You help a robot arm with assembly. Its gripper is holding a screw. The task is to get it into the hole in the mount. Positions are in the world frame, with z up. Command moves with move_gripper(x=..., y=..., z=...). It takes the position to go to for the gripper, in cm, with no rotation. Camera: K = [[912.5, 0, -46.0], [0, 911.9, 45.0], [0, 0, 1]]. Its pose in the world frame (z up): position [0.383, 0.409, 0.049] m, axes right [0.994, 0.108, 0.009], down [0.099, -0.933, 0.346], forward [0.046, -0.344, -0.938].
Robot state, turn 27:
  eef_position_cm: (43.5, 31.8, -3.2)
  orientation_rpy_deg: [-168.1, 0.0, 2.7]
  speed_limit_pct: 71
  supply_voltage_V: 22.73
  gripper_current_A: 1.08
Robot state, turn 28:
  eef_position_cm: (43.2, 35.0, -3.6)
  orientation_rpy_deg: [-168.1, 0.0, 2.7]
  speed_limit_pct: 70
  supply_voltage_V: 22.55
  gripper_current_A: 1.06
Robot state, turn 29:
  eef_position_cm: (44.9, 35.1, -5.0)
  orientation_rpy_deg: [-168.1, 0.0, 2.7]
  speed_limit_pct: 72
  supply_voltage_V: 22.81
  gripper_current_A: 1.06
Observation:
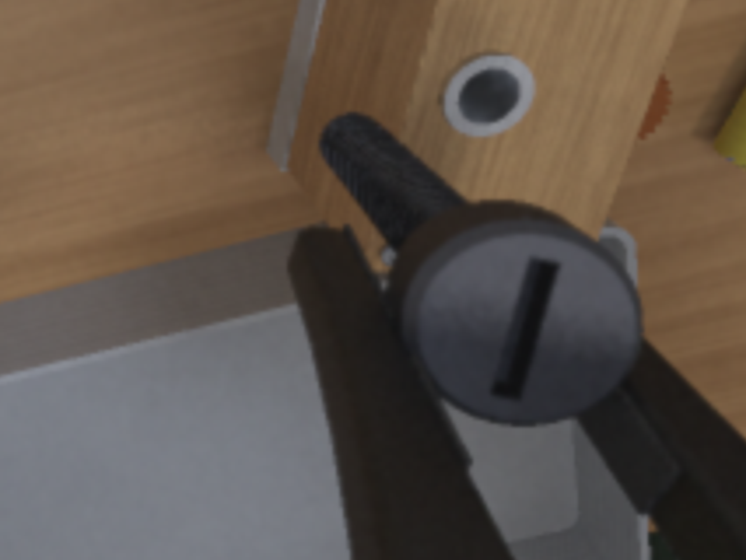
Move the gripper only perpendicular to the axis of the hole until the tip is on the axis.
move_gripper(x=48.7, y=35.4, z=-5.0)
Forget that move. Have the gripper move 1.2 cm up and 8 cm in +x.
move_gripper(x=52.9, y=35.1, z=-3.8)
